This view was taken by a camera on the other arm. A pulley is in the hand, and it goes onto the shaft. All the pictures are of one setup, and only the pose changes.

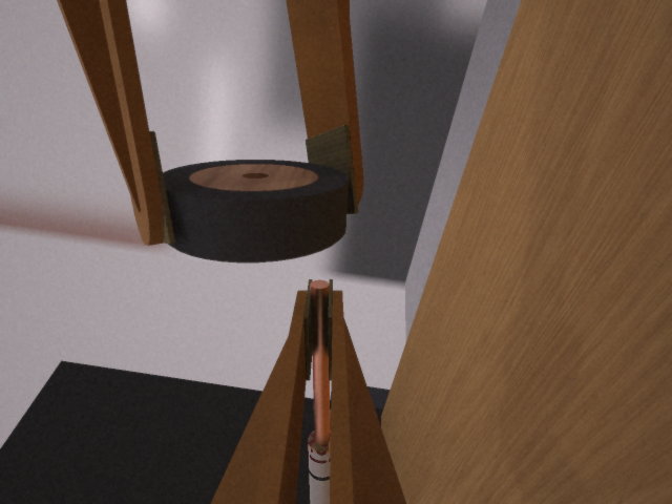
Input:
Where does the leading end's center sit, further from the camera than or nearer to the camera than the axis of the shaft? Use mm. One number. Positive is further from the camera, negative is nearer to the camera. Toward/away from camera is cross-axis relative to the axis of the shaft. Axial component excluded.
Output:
-8

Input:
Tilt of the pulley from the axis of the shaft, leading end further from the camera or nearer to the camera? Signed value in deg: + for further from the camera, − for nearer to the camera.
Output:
-1

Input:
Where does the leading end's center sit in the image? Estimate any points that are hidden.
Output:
(257, 228)

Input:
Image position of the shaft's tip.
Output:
(319, 284)

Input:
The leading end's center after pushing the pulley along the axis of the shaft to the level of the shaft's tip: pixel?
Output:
(262, 299)

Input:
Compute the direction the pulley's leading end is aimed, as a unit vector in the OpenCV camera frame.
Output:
[-0.03, 0.93, 0.37]

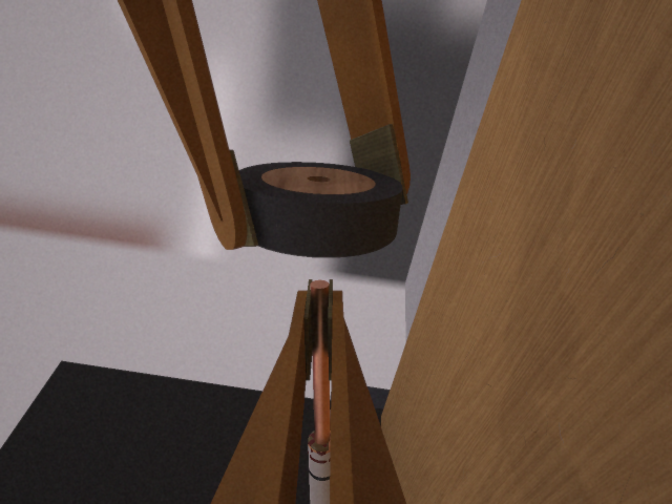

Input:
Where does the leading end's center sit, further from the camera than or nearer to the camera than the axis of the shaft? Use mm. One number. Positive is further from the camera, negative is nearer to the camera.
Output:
2

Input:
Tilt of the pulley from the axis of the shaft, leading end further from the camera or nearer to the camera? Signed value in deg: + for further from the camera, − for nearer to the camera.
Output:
0

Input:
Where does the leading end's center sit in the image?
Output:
(316, 226)

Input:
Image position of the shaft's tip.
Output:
(319, 284)

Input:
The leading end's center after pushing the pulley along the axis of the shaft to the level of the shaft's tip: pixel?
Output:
(317, 281)

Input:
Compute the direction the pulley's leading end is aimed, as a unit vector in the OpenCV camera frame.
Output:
[-0.07, 0.92, 0.39]

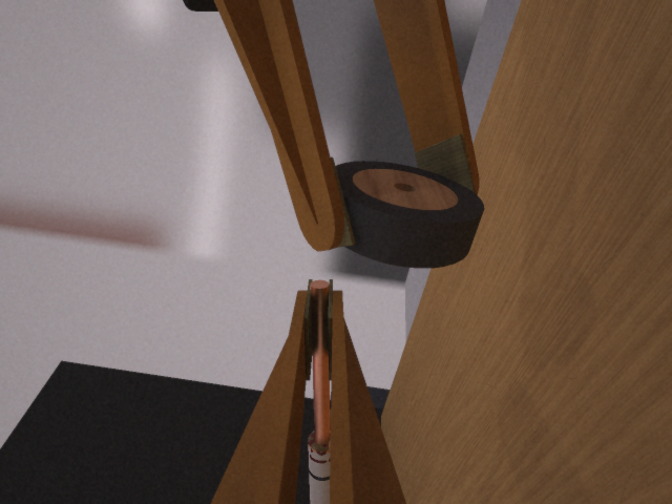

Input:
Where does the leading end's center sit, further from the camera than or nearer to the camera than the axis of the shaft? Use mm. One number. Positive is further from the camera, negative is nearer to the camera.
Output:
11

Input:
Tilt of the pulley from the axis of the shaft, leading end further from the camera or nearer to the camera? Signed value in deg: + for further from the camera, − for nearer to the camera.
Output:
6

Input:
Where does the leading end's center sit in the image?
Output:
(394, 229)

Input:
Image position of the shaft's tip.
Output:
(319, 284)

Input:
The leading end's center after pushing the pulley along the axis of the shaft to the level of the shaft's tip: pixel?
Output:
(392, 270)

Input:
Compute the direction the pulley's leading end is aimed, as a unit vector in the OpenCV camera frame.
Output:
[-0.16, 0.86, 0.48]

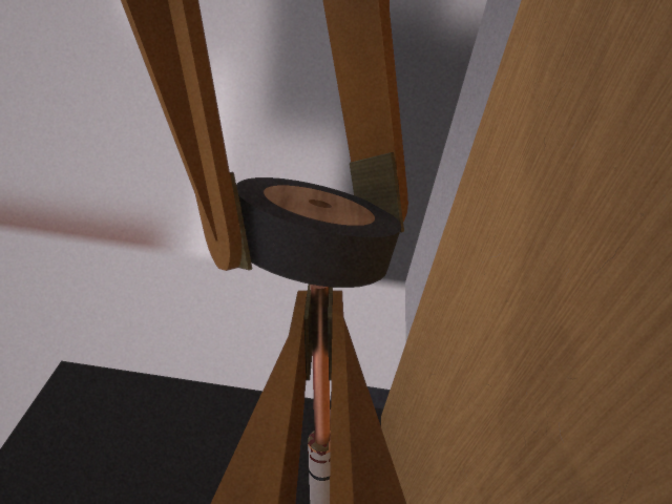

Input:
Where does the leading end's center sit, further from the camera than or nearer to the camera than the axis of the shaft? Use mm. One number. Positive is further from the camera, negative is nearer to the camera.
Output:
-2

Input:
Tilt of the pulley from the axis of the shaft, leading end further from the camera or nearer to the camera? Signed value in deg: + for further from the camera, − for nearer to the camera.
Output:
-1

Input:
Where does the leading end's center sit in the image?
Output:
(308, 249)

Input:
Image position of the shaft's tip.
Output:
(319, 284)

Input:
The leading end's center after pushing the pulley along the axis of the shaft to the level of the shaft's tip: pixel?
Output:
(309, 286)

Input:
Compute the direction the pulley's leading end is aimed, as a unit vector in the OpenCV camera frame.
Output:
[-0.25, 0.90, 0.35]

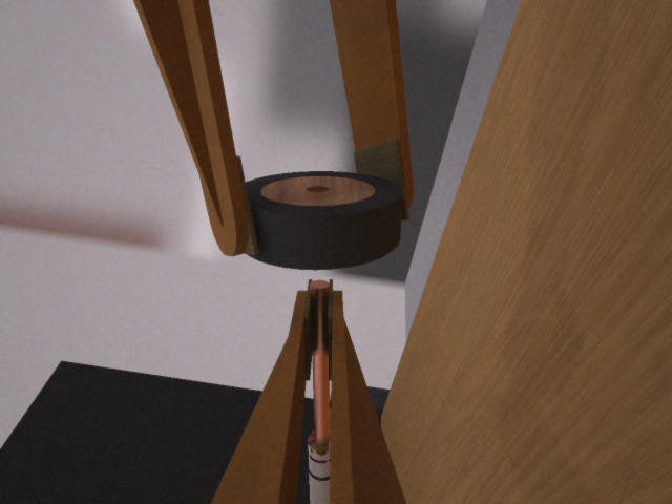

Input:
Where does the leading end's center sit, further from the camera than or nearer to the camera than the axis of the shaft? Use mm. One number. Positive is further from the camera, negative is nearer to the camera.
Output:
0

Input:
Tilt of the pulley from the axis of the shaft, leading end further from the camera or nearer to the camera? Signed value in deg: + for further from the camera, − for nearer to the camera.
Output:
0

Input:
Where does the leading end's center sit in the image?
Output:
(318, 236)

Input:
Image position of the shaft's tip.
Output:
(319, 284)

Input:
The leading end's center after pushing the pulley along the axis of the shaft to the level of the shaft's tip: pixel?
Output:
(319, 284)

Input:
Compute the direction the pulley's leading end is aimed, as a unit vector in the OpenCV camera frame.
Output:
[0.00, 0.92, 0.39]

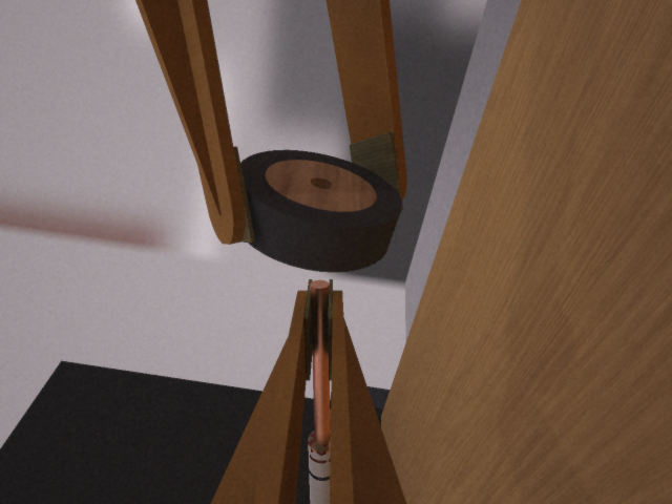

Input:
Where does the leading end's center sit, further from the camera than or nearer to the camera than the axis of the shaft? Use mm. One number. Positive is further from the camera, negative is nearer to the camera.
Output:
4

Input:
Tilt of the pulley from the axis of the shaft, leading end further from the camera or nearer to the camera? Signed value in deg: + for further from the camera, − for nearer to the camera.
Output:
10

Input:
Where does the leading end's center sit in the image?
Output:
(312, 226)

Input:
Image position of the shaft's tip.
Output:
(319, 284)

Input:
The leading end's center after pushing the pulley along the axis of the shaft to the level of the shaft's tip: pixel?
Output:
(313, 278)

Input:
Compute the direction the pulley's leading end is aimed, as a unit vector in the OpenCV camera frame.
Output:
[-0.22, 0.82, 0.53]

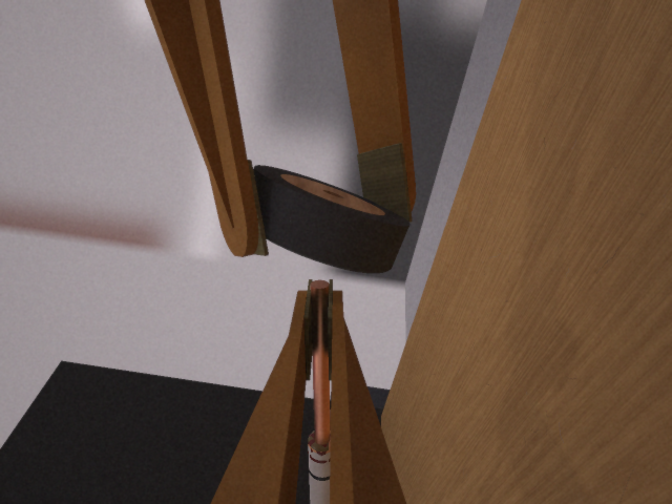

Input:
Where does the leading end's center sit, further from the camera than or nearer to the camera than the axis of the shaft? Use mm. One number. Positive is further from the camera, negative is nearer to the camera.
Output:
1

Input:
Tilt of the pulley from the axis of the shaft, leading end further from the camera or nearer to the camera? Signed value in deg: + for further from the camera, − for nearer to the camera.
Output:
-7

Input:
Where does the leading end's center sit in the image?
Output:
(317, 239)

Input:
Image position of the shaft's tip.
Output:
(319, 284)

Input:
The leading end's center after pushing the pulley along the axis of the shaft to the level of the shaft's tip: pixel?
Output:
(317, 282)

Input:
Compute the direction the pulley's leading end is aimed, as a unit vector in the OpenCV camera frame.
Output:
[-0.35, 0.91, 0.24]

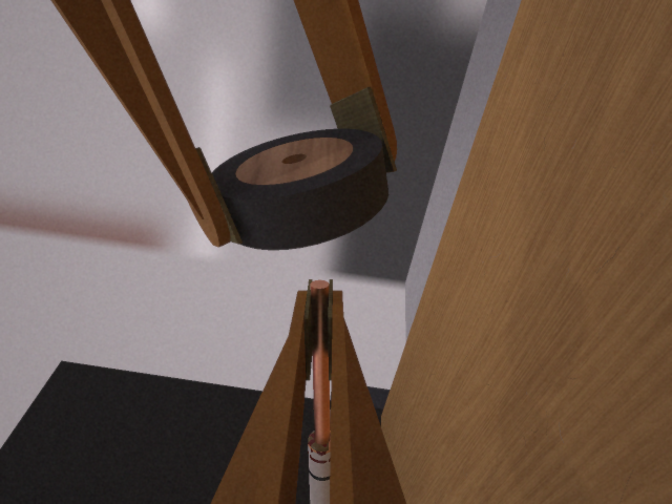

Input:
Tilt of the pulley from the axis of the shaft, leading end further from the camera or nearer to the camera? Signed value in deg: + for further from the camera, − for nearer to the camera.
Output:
8

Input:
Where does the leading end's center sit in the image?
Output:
(306, 206)

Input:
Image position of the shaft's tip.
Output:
(319, 284)

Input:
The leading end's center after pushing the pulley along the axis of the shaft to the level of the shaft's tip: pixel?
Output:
(308, 284)

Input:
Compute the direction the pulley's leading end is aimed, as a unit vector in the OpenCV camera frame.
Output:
[0.19, 0.83, 0.52]
